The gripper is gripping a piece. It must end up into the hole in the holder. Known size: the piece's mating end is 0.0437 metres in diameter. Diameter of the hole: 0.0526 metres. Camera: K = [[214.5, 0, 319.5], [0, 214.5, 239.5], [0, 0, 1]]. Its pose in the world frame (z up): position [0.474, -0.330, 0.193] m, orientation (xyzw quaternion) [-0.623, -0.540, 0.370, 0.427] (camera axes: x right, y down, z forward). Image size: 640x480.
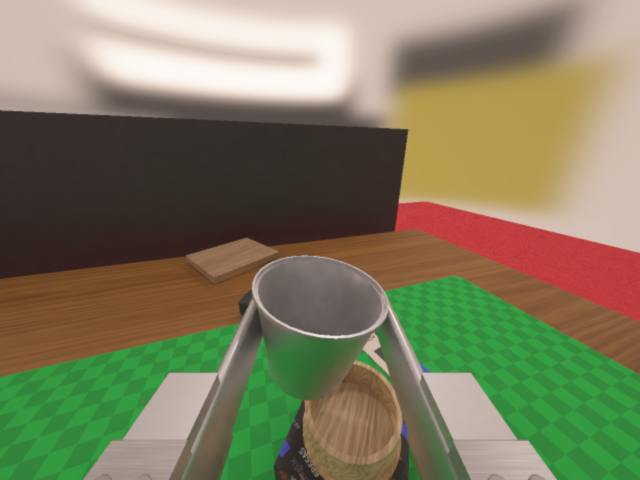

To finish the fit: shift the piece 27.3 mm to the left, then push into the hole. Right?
No. That move goes the wrong way. Swing the piece's upper end 9° to the left, pivoting on its lower end. Shift the piece 27.3 mm to the right. Then push it straight in.
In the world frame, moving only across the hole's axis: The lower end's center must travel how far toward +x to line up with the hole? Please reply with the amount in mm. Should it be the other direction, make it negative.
5.8
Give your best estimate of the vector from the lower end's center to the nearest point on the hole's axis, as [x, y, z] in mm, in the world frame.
[5.8, 26.7, 0.0]
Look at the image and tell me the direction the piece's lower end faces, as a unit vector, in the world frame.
[-0.02, -0.16, -0.99]
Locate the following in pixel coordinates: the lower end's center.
(307, 360)
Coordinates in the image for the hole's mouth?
(352, 401)
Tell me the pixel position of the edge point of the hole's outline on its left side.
(310, 398)
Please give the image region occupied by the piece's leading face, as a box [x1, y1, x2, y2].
[268, 331, 344, 400]
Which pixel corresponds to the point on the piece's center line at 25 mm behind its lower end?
(313, 326)
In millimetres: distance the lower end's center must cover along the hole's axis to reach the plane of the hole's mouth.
32.9 mm
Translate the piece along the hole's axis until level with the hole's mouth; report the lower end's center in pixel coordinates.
(308, 398)
